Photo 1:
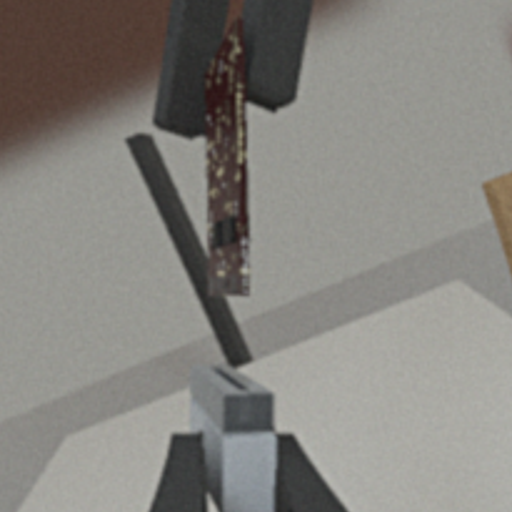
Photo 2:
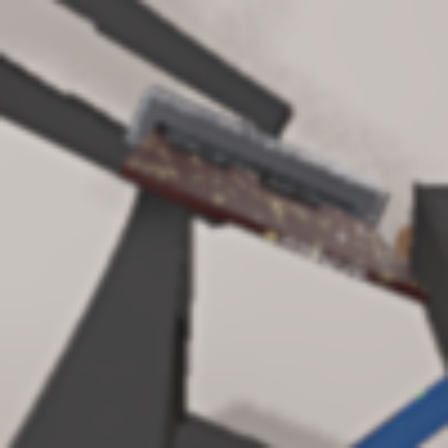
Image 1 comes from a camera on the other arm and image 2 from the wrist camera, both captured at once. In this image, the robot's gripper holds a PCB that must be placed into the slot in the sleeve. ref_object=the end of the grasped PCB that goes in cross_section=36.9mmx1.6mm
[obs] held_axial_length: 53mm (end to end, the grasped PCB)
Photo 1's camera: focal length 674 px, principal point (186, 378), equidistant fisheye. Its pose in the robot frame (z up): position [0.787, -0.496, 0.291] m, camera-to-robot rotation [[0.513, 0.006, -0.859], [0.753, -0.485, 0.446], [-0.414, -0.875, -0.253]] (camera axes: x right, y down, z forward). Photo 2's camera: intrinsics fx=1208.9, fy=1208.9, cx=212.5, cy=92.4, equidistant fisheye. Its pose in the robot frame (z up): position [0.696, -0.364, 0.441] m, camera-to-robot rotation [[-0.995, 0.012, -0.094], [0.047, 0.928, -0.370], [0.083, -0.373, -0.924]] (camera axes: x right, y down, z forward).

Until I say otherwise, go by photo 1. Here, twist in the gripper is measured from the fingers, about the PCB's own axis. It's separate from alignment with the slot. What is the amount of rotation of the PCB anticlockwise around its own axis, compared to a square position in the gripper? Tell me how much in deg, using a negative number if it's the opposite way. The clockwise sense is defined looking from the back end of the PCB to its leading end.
-23
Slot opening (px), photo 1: (226, 376)
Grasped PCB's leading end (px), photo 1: (226, 295)
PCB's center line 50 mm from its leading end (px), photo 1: (221, 62)
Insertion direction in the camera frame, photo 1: [0.01, 0.99, 0.14]
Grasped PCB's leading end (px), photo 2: (260, 182)
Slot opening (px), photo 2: (258, 169)
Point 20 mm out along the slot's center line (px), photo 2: (261, 183)
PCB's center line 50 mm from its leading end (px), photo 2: (275, 233)
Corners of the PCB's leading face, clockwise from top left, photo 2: (151, 129), (372, 224), (368, 233), (147, 139)
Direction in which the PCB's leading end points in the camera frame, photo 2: [0.01, -0.04, 1.00]
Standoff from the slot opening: 0.017 m
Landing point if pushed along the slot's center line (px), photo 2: (257, 170)
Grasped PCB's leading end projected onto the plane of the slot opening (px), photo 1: (227, 376)
